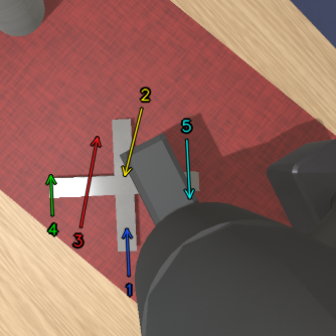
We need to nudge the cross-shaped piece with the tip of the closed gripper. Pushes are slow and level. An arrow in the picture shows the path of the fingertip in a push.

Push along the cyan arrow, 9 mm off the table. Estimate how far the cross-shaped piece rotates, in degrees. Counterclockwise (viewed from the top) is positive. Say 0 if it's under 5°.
-20
